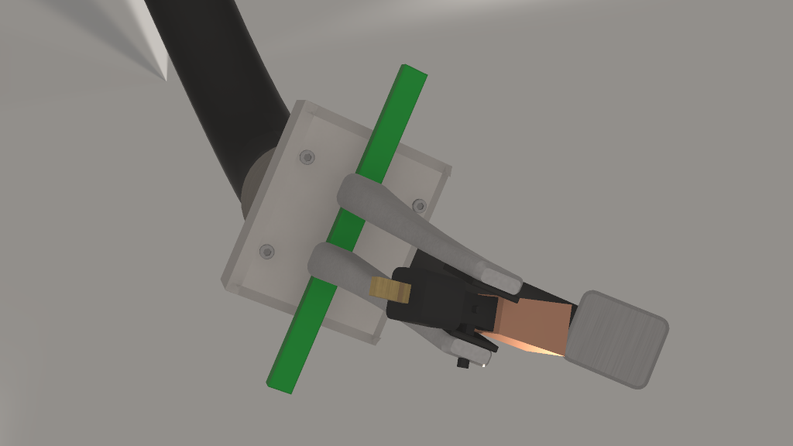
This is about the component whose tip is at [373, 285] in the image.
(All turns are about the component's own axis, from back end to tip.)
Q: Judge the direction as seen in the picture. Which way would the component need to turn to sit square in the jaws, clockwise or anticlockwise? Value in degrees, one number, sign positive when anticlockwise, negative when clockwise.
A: -15.8

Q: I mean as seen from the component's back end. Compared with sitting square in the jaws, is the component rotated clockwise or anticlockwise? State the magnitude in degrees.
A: 15.8° clockwise
